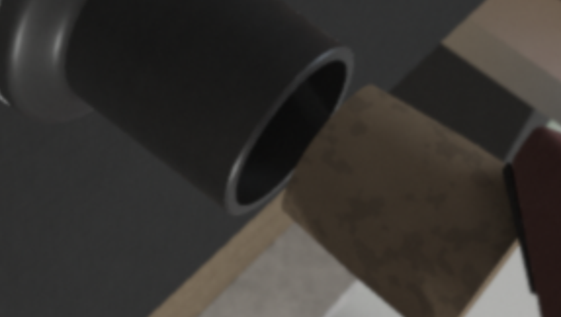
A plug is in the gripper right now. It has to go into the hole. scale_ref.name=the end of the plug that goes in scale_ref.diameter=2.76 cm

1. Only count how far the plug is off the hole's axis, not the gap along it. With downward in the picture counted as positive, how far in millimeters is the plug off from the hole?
-1.6 mm

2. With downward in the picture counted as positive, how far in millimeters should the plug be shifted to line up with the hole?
+1.6 mm
